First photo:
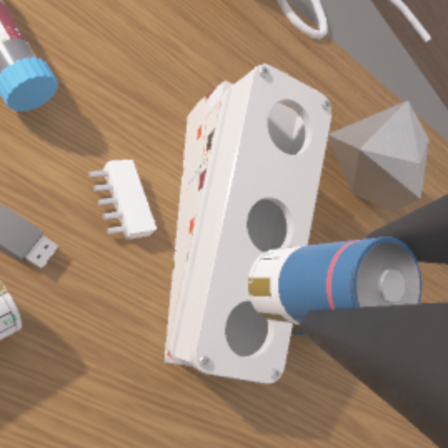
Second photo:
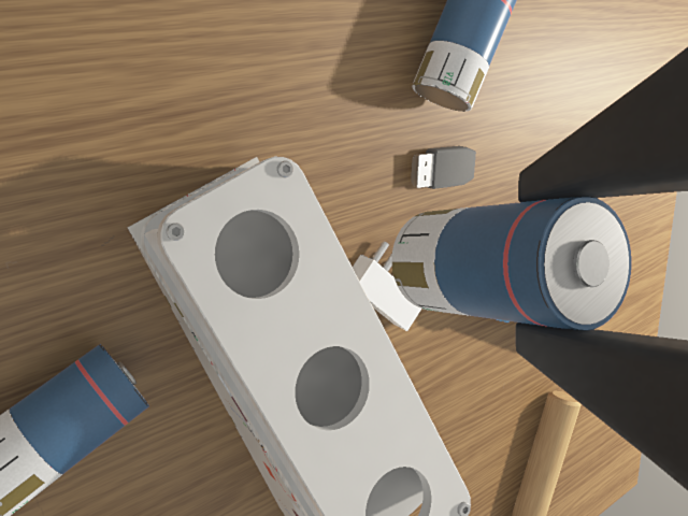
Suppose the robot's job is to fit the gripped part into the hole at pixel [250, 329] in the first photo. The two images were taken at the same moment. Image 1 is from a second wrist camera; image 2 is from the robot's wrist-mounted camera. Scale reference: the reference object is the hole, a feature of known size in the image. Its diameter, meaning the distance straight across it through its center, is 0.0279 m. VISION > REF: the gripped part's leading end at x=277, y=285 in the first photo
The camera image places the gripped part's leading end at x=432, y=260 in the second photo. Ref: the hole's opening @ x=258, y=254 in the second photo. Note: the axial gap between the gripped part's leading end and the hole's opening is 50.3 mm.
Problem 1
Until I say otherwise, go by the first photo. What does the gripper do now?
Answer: Shift the gripped part 1.92 cm down in the image and 2.24 cm away from the camera. Then slide it straight in.
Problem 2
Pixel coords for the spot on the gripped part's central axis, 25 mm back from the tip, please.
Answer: x=325, y=285
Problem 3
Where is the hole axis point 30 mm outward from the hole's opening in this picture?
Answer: x=288, y=335
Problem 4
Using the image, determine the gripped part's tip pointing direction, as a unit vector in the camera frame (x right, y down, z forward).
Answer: [-0.45, 0.00, 0.89]
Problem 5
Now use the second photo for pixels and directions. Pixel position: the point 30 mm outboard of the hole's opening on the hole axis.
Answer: x=298, y=254
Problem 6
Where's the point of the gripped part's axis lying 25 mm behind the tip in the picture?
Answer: x=498, y=261
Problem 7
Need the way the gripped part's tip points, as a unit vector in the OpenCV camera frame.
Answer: [-0.48, -0.01, 0.88]
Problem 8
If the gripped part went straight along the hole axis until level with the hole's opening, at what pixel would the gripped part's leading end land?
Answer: x=341, y=258
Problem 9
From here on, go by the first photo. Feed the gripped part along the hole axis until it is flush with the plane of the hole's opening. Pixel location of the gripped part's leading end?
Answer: x=213, y=284
